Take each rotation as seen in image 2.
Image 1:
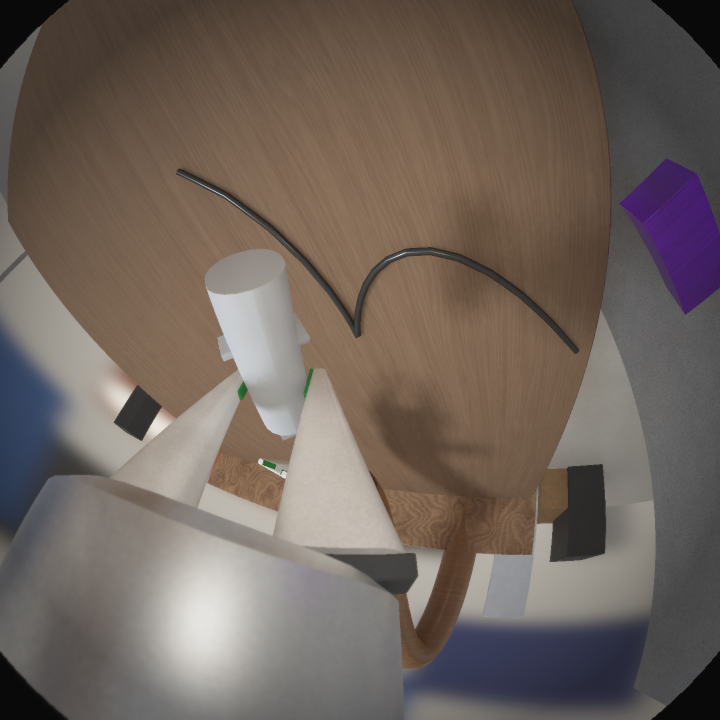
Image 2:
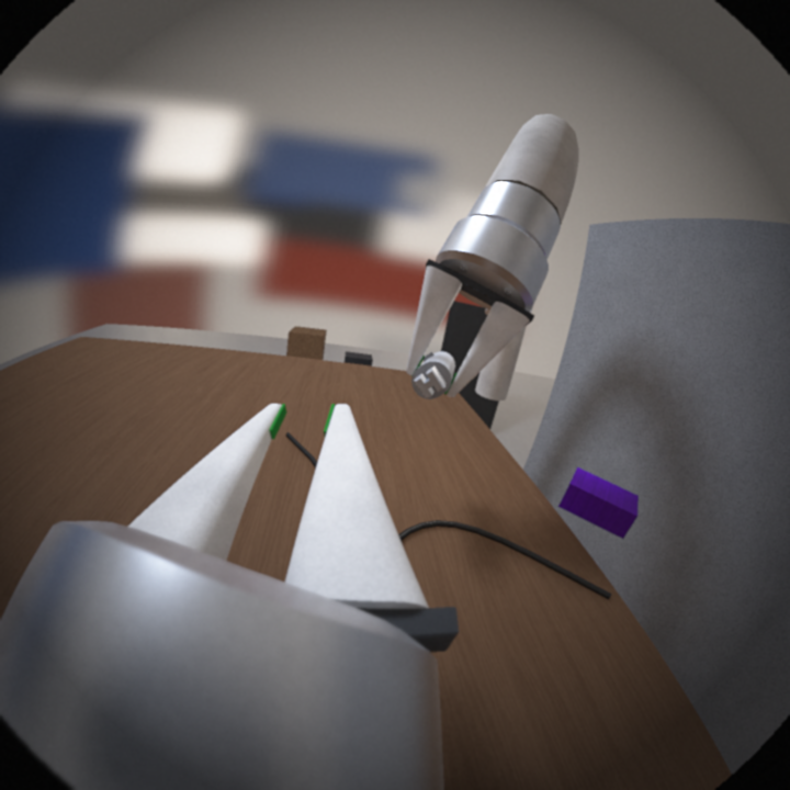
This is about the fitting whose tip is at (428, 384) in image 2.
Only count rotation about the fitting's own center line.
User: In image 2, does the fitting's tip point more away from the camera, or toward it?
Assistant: toward

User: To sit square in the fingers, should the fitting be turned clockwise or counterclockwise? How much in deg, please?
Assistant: 28 degrees counterclockwise

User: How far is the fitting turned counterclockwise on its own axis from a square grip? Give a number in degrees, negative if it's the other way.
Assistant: -28
